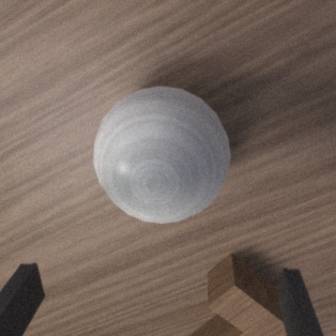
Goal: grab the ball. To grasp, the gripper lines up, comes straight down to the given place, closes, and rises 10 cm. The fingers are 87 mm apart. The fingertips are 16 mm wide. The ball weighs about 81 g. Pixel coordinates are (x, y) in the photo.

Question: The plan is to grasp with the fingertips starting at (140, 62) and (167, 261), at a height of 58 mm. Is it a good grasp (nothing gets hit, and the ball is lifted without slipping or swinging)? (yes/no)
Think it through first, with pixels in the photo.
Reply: Way in: clear.
The fingers overlap it by 5 mm from their tips.
They meet a corner or a slope.
That's too steep for friction to hold.
Answer: no
